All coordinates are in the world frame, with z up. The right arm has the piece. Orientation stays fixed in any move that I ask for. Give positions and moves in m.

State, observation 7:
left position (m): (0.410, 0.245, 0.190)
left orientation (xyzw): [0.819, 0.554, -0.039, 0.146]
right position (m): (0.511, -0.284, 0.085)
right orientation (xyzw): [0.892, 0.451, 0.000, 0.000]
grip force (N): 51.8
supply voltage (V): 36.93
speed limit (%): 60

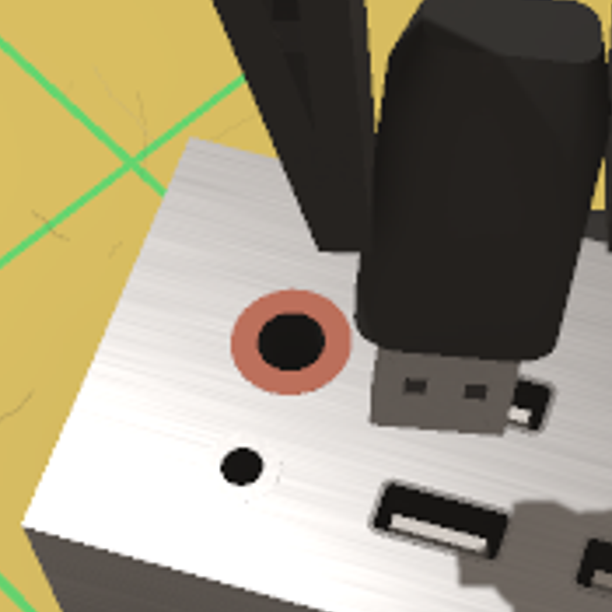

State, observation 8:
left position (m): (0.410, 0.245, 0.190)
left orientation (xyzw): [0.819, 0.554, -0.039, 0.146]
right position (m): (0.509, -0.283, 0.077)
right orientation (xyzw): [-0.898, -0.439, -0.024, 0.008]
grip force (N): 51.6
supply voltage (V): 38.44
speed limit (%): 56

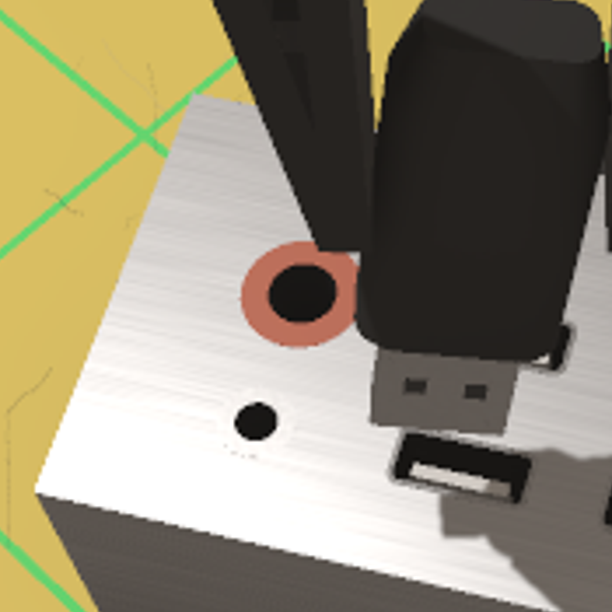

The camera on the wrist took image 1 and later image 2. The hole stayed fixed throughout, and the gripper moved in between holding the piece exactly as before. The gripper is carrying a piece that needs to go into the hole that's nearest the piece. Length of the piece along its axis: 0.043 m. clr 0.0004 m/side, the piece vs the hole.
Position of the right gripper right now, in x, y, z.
(0.509, -0.283, 0.077)
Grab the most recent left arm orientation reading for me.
[0.819, 0.554, -0.039, 0.146]
